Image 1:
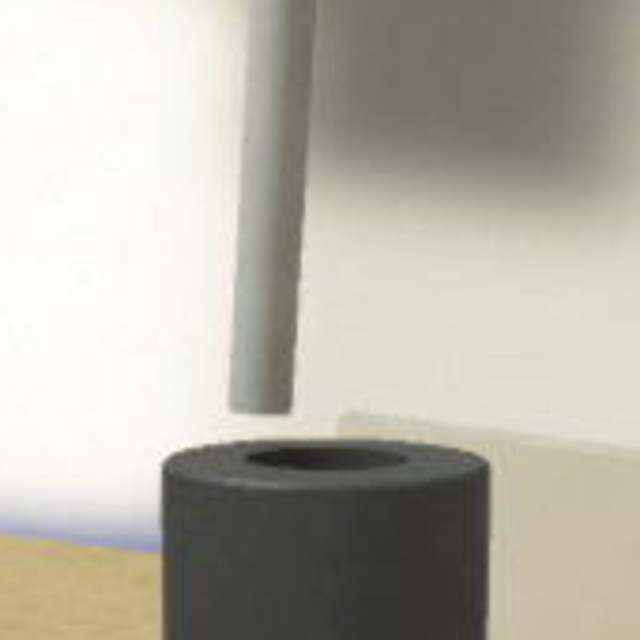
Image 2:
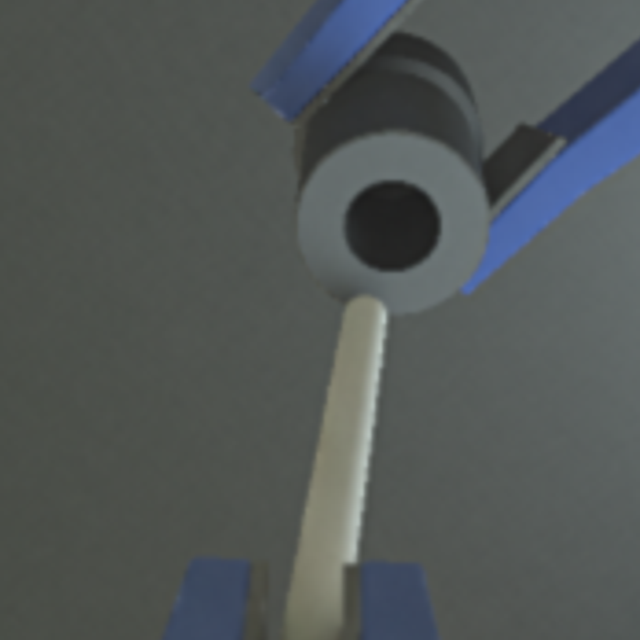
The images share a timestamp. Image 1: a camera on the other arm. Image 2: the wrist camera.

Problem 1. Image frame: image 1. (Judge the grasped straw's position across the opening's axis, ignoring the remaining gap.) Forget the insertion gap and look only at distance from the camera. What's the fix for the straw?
Move it toward the camera.
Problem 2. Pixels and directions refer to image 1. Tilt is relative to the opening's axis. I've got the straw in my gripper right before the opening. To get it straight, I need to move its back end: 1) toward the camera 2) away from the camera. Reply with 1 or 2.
1
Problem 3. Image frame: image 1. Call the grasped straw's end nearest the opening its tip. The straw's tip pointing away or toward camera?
toward
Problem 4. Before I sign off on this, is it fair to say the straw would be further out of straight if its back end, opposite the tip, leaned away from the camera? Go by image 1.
Yes
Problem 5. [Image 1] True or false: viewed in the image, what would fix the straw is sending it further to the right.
True
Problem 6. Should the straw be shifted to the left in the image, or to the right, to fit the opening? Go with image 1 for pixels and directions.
It should be shifted to the right.
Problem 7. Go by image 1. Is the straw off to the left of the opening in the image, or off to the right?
It's off to the left.
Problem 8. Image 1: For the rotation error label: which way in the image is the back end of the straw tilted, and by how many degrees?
Right, 3°
